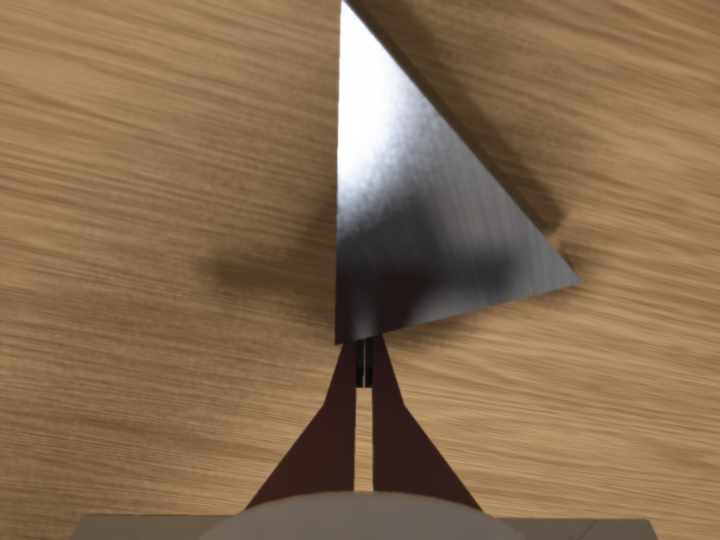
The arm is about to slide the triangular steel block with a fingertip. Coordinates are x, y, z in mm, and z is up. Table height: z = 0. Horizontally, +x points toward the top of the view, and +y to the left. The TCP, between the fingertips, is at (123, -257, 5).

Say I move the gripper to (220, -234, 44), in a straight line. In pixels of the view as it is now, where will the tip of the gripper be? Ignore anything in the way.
(194, 34)

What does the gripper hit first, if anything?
The triangular steel block
